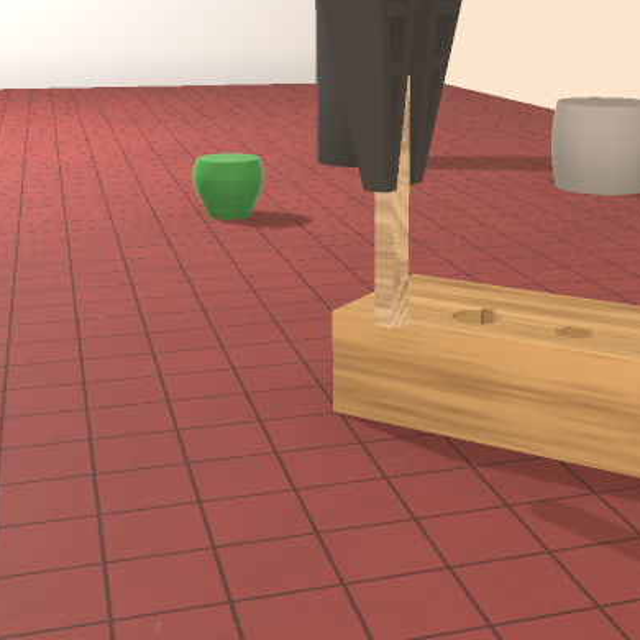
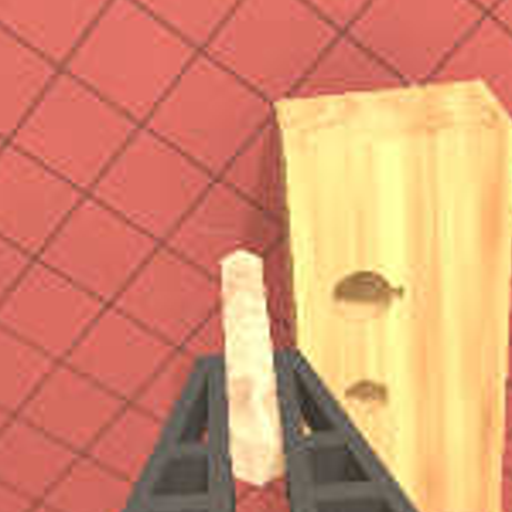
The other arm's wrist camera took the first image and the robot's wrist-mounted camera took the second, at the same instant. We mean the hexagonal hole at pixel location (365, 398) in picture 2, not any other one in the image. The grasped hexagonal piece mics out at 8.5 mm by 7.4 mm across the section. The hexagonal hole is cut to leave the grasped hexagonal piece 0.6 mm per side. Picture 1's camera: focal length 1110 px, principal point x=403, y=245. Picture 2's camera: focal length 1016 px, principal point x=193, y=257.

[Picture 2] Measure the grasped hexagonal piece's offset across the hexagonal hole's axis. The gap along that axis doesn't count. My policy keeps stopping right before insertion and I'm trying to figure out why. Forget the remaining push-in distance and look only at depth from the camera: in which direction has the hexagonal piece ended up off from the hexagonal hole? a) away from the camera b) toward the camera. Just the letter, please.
b

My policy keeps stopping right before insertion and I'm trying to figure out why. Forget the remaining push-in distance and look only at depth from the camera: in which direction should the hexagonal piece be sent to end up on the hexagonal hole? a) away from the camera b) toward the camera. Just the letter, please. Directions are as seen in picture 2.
a

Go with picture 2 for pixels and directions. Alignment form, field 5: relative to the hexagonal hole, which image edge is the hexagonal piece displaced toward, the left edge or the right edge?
Left edge

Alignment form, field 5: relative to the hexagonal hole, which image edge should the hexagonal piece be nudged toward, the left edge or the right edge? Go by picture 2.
Right edge
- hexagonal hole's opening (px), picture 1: x=575, y=332
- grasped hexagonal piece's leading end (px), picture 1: x=391, y=322
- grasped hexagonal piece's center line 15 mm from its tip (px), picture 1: x=391, y=257
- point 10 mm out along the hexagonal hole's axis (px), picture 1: x=577, y=289
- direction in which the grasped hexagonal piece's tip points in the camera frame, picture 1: [-0.01, 0.97, 0.22]
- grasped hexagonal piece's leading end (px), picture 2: x=241, y=269
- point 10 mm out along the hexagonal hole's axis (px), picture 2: x=373, y=429
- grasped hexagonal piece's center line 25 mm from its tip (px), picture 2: x=247, y=343
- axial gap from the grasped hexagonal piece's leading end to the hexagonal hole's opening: 2.9 mm
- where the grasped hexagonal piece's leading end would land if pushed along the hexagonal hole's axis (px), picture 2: x=240, y=261
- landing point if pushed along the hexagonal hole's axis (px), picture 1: x=391, y=335

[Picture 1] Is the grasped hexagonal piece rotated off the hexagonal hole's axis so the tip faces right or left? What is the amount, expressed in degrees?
0 degrees

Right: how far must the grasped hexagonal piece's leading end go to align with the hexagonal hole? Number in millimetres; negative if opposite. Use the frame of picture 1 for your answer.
41.5

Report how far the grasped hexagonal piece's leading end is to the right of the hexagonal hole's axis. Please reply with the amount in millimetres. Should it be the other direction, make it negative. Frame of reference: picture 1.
-41.5
